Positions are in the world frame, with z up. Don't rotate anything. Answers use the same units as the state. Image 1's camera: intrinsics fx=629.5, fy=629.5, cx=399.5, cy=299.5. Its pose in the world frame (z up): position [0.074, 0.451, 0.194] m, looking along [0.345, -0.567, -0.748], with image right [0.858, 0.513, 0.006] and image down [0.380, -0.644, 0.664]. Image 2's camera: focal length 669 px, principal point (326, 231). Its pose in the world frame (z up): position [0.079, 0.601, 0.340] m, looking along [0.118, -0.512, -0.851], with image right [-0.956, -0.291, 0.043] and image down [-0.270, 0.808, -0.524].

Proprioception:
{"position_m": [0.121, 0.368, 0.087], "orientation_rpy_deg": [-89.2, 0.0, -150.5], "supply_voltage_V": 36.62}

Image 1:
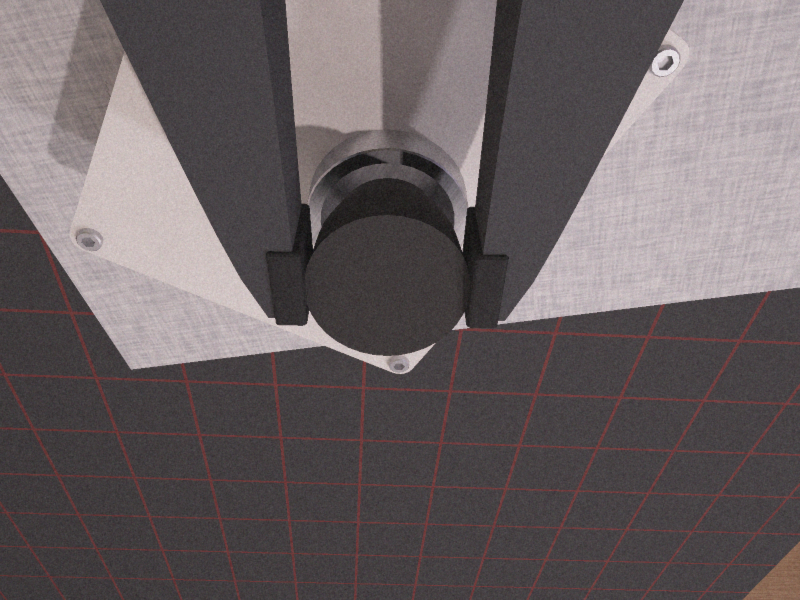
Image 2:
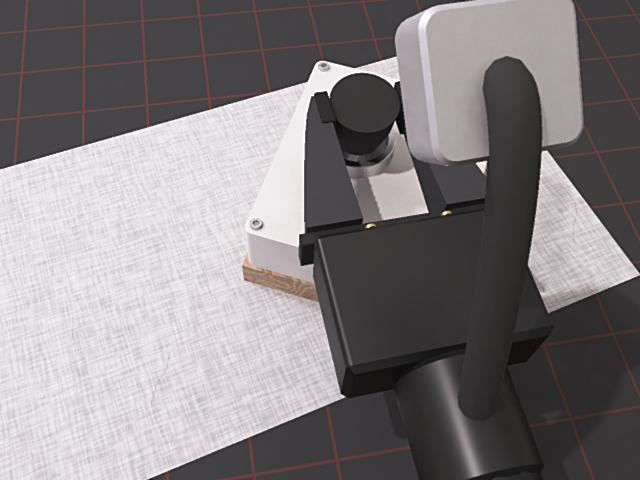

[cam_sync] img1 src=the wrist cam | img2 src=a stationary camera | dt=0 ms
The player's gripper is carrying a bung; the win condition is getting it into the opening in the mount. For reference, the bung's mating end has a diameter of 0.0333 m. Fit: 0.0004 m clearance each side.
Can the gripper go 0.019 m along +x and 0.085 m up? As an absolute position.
[0.140, 0.368, 0.172]
